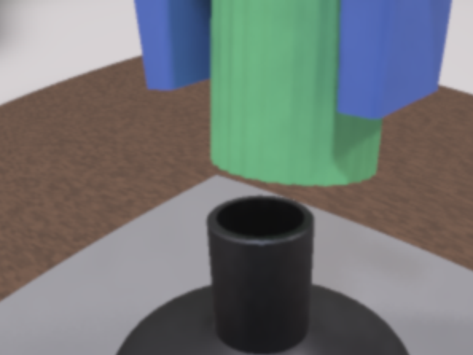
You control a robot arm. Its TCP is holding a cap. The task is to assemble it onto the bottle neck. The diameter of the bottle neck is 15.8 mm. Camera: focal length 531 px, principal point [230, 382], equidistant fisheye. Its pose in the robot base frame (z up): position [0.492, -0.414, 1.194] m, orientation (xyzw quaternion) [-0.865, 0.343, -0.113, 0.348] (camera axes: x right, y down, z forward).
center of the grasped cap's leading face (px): [293, 160]
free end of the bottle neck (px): [260, 216]
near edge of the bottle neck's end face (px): [258, 241]
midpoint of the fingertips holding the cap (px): [294, 81]
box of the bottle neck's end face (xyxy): [206, 194, 314, 241]
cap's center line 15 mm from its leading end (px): [300, 52]
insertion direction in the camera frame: [0.05, 0.72, 0.69]
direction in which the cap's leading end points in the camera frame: [-0.01, 0.77, 0.64]
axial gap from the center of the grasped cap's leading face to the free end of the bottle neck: 8.9 mm
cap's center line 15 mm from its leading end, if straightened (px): [294, 53]
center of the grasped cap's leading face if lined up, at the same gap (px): [259, 159]
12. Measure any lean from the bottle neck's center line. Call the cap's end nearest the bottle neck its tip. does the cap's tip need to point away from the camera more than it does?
yes
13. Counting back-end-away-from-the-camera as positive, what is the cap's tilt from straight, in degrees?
5 degrees
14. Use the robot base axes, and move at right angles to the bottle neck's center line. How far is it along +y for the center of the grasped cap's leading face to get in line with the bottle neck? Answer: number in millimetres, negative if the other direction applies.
3.6
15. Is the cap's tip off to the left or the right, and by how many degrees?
The left, 3°
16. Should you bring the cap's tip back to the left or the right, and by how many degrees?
The right, 3°
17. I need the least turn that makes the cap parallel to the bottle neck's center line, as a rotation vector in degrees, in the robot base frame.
[1, -5, 0]
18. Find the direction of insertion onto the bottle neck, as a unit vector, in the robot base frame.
[-0.04, -0.04, -1.00]
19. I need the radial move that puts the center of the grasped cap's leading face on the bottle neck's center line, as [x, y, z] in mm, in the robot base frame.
[-3.0, 3.6, 0.0]
